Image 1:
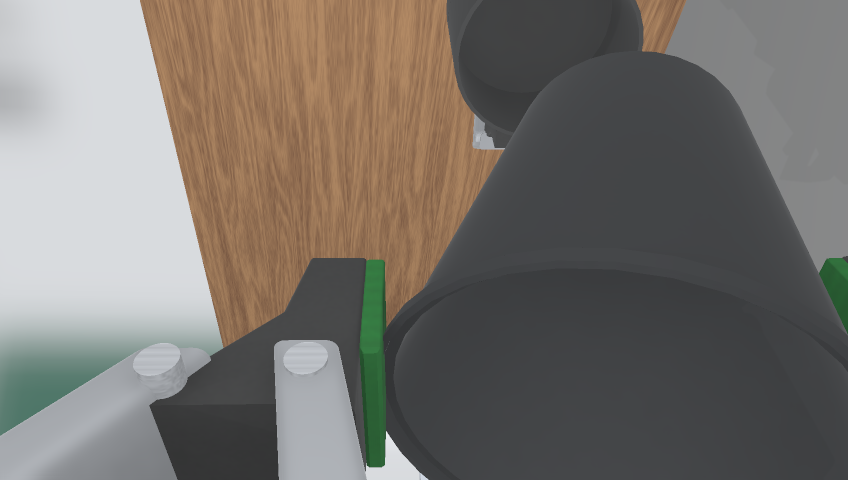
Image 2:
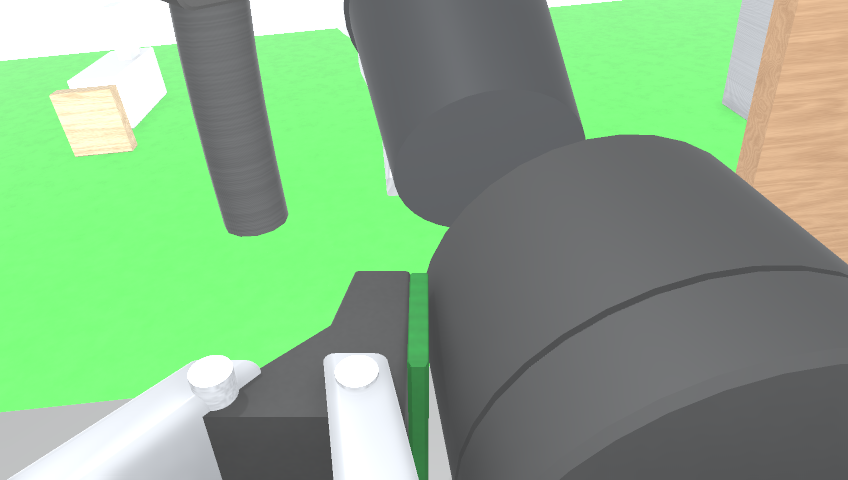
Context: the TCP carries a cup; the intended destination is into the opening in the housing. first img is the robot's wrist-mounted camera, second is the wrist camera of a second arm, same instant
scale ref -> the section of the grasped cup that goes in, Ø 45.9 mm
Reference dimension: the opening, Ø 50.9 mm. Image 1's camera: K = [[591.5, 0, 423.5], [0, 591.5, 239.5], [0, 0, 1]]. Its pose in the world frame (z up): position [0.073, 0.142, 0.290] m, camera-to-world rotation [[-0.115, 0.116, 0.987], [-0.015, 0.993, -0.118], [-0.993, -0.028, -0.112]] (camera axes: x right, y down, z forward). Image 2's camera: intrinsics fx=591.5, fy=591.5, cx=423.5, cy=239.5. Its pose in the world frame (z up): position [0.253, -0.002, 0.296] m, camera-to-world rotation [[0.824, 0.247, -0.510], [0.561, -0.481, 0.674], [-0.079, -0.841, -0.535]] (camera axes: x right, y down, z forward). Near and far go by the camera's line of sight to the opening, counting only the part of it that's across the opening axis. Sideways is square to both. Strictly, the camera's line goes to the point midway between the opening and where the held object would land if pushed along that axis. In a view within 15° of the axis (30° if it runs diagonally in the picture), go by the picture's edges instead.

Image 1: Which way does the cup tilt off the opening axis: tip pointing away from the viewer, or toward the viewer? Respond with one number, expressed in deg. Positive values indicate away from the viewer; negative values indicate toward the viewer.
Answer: +10
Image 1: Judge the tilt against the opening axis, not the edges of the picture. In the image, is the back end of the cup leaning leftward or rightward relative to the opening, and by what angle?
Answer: Leftward, 15°
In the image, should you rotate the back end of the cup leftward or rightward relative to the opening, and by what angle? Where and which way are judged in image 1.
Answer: Rightward, 15°
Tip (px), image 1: (625,156)
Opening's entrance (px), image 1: (547,57)
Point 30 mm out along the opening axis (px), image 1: (570,109)
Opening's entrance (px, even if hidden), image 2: (589,293)
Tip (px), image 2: (489,167)
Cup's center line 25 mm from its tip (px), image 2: (470,99)
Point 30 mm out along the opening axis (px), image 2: (534,197)
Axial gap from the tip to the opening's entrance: 54.9 mm
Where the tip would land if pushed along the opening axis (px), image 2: (567,322)
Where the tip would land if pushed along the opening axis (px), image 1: (570,48)
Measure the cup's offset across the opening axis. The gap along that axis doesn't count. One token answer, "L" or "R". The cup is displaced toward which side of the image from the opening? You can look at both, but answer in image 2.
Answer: L
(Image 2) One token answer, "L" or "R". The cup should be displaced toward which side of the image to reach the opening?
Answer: R
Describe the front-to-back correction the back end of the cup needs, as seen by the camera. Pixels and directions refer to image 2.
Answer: Leaning away from the camera
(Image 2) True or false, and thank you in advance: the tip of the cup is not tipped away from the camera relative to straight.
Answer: False
